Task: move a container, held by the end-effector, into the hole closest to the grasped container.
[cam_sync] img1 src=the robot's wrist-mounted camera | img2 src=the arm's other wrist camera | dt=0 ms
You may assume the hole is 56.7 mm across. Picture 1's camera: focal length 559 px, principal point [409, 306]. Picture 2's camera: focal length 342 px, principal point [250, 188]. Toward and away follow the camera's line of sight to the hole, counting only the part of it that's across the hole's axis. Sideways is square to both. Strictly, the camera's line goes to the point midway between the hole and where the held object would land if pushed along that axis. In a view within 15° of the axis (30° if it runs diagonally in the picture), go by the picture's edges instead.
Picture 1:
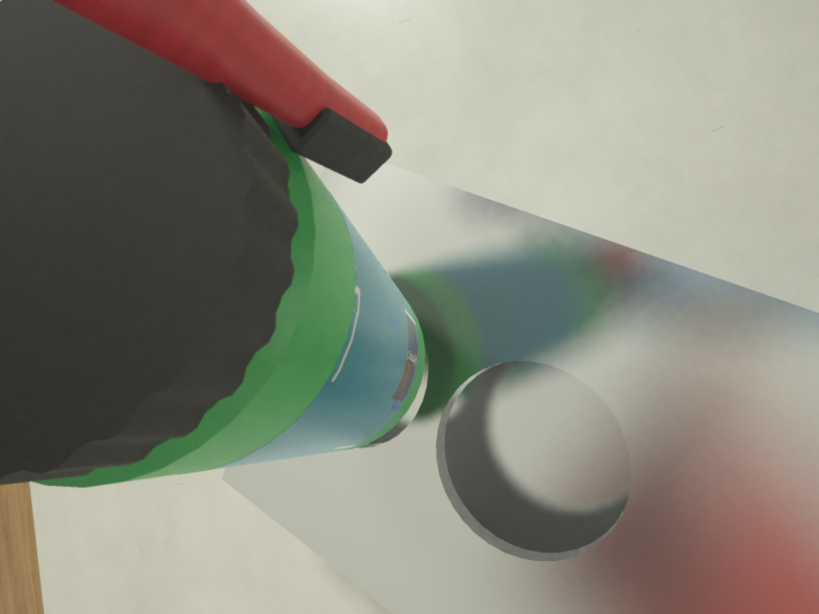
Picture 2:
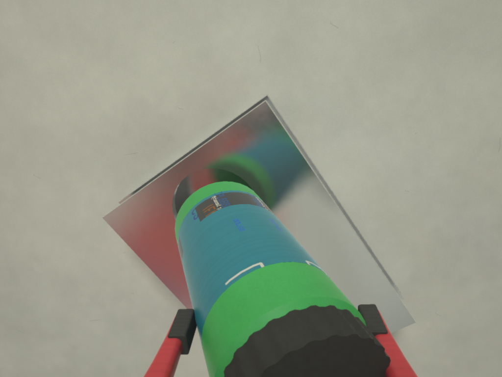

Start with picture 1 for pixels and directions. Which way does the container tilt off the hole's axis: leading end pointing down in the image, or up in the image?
down
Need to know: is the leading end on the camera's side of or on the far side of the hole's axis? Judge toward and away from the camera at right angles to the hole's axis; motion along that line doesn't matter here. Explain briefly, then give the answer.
Picture 1: leading end at [336, 357], hole at [353, 363]
Picture 2: leading end at [221, 223], hole at [215, 209]
Let g be the gap along the axis, d the offset away from picture 1's camera, and s the offset downward in picture 1
s ≈ -2.4 mm
In picture 1 it looks 4.8 mm out along the axis: 0.57 g + 0.82 d + 0.01 s = 4.8
In picture 2 it looks 6.3 mm across the axis (right is positive): -1.0 d - 0.01 s = 6.3
Solving: g = 17.5 mm, d = -6.3 mm
=> camera's side
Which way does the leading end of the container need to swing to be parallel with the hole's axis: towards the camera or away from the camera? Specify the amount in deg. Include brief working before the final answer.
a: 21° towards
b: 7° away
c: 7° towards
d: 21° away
Leading end at [336, 357]
50 mm back along its center line: [272, 329]
If it were straight, that would be at [205, 374]
The difference has a component of 58.7 px towards the camera
At about 3.33 px/mm, that's 58.7 / 3.33 = 17.6 mm
Its back end leans asin(17.6 / 50) = 21° that way, so its leading end points away from the camera
=> a
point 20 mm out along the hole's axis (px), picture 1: [316, 368]
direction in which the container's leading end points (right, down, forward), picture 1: [0.15, 0.21, 0.97]
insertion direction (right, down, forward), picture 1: [0.47, 0.01, 0.88]
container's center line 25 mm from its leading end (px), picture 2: [232, 244]
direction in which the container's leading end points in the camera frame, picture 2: [-0.31, -0.36, 0.88]
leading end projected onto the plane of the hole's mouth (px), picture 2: [225, 210]
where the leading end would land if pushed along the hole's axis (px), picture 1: [367, 353]
